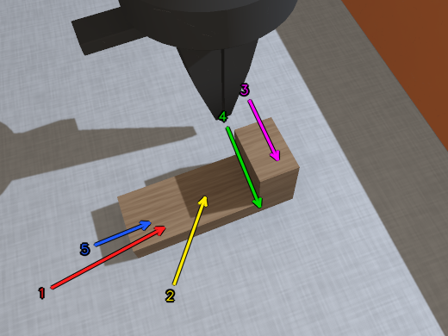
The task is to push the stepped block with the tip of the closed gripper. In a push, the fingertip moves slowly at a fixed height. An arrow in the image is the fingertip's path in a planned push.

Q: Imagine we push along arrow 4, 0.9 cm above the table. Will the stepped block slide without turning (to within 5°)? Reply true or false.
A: false
